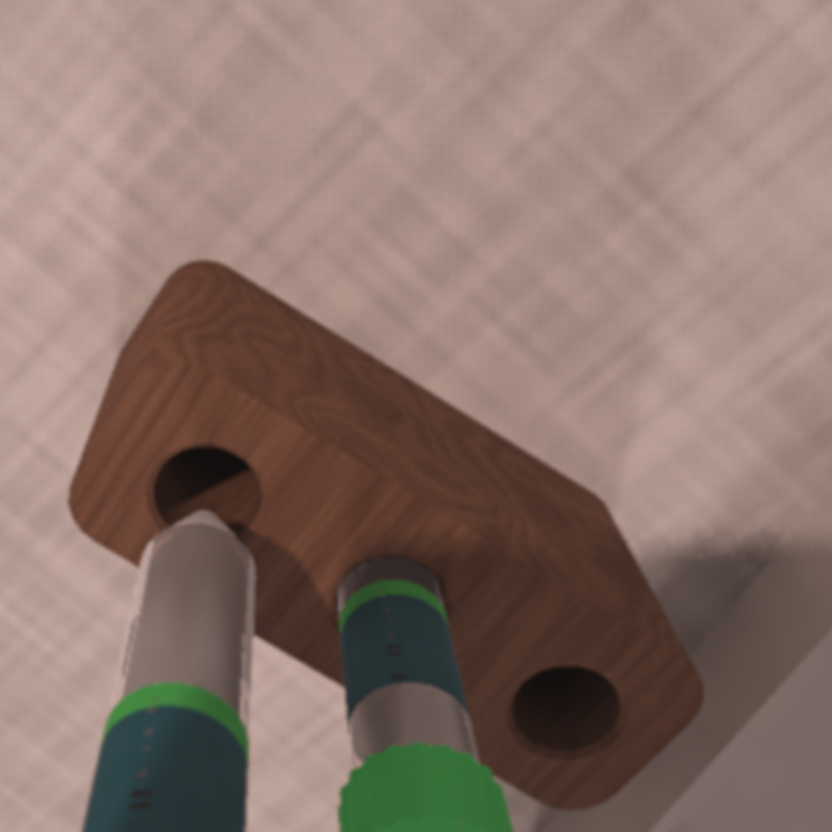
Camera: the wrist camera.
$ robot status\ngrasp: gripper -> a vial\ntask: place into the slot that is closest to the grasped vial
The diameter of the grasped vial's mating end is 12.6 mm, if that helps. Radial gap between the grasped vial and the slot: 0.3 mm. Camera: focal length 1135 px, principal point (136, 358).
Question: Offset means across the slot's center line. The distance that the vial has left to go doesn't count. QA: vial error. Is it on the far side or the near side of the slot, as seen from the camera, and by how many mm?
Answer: Far side, 1.0 mm
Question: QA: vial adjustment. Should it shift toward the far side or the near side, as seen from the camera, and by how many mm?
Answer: Near side, 1.0 mm
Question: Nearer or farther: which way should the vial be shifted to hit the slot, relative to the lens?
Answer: Nearer
